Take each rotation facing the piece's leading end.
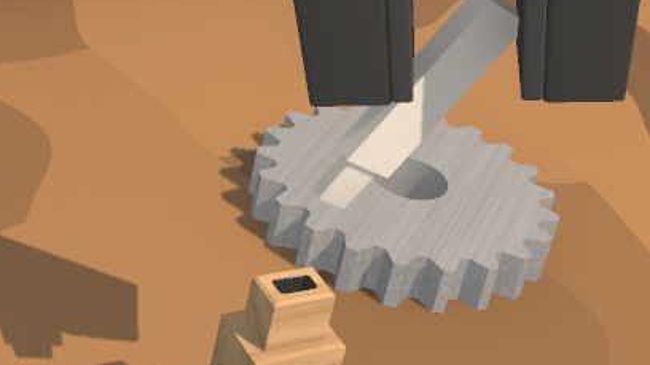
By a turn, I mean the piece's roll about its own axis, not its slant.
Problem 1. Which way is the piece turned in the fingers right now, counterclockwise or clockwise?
Clockwise

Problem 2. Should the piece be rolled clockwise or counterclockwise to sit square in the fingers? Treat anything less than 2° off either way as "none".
Counterclockwise
